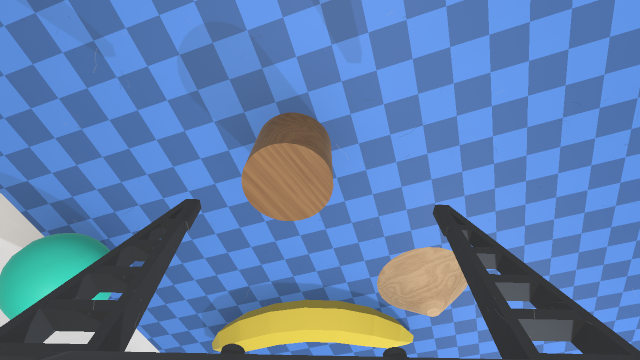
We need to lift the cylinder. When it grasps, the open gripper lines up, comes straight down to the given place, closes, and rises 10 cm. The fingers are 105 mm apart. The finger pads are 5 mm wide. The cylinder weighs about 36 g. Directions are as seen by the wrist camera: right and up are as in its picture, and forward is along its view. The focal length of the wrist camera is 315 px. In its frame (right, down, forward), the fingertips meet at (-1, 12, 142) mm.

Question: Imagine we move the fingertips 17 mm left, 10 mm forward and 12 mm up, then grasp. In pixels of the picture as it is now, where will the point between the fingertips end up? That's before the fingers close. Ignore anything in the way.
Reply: (282, 179)

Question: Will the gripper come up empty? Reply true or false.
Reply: false

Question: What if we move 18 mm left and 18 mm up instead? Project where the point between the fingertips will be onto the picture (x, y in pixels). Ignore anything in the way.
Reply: (278, 166)

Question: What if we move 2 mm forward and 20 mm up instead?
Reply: (317, 162)
